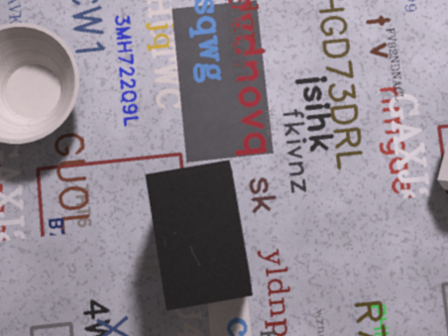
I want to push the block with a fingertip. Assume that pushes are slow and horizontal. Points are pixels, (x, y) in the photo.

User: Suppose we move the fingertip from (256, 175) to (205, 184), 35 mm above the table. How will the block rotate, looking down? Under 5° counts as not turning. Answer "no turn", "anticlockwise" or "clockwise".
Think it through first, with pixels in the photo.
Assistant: In the photo, it goes mostly left.
The center of mass is at (203, 231).
The push's line passes above the center of mass.
Pushing left, above the center of mass, turns it counterclockwise.
Answer: anticlockwise
